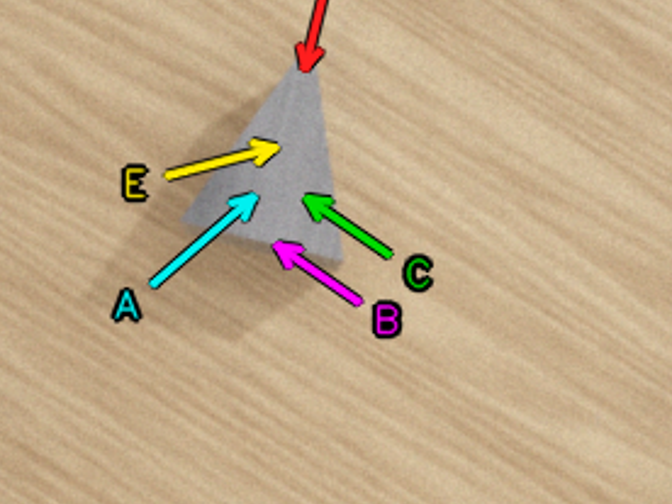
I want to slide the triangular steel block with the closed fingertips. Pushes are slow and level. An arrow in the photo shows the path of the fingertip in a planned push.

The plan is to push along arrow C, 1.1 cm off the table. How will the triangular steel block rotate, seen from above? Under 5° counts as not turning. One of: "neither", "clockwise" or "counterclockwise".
clockwise
